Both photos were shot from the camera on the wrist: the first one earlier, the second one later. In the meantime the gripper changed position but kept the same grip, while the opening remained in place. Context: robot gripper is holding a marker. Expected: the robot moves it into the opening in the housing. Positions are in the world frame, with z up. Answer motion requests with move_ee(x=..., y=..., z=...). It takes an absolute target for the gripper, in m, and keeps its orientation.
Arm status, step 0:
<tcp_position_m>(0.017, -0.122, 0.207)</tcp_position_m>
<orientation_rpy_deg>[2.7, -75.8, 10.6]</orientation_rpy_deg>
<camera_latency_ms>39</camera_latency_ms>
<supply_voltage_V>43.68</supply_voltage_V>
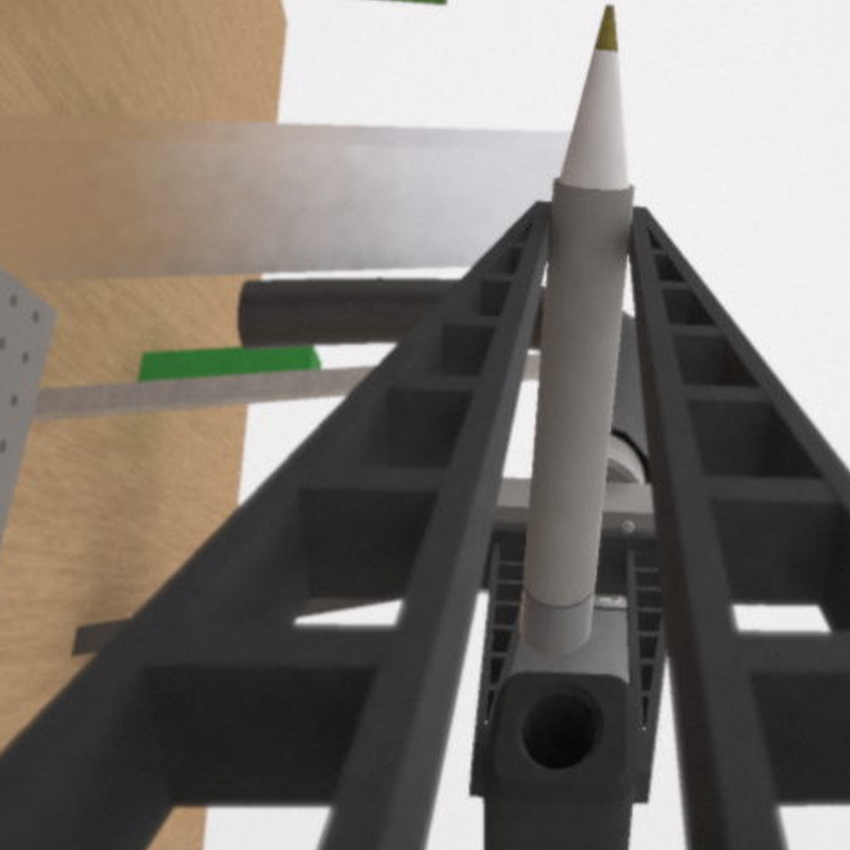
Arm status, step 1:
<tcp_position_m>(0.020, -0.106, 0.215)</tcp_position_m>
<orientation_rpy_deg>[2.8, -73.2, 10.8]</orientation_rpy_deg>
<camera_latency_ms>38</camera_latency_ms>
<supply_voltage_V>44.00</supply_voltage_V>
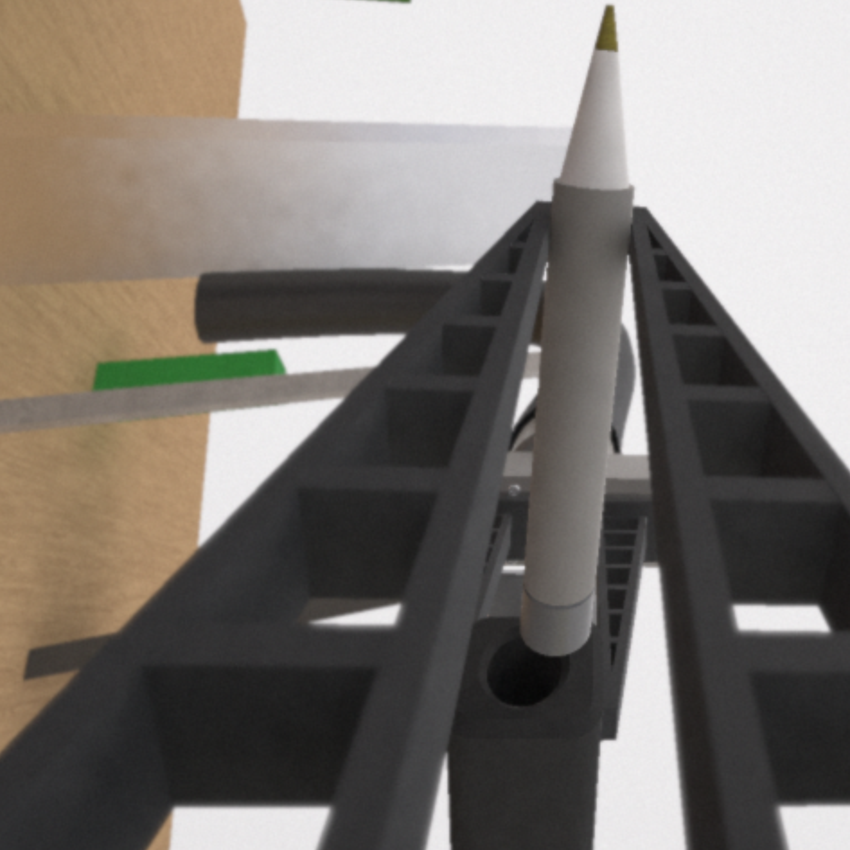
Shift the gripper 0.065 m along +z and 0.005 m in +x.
move_ee(x=0.025, y=-0.106, z=0.280)
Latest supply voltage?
44.00 V
